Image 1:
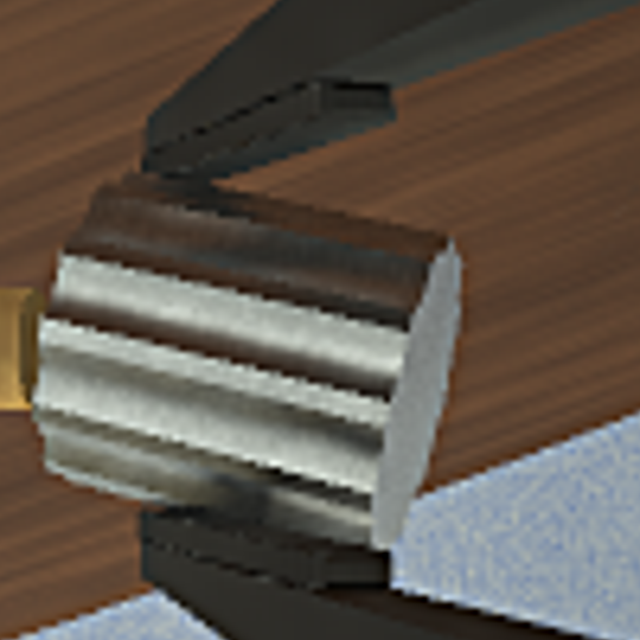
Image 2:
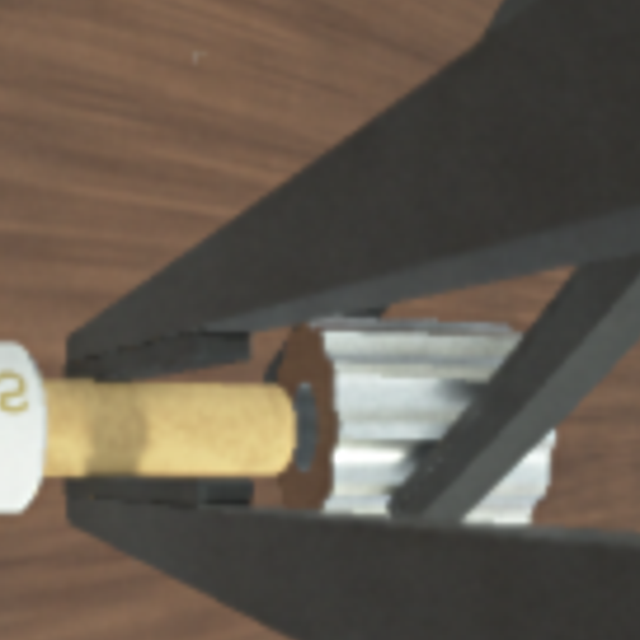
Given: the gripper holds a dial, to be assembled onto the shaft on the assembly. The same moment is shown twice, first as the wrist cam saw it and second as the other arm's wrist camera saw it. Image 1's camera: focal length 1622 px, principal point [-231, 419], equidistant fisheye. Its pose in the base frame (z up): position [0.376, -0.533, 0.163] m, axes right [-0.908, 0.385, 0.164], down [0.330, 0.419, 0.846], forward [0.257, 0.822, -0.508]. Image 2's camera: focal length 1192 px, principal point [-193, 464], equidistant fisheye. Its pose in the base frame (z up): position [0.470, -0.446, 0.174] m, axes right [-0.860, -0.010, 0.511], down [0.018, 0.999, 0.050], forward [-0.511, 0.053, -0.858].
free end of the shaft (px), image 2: [272, 429]
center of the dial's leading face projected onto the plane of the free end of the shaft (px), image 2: [263, 427]
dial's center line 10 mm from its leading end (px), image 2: [403, 429]
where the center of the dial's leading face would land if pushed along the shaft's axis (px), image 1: [38, 325]
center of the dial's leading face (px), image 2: [303, 427]
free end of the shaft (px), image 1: [35, 348]
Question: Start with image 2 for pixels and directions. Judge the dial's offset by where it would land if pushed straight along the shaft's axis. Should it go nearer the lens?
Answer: Yes
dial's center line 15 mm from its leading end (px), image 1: [328, 380]
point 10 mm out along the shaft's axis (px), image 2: [364, 430]
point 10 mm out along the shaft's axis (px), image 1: [189, 349]
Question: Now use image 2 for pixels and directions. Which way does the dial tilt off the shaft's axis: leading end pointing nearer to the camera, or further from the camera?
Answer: further
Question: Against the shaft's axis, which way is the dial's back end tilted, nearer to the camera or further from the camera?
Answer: nearer
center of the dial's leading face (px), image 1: [102, 325]
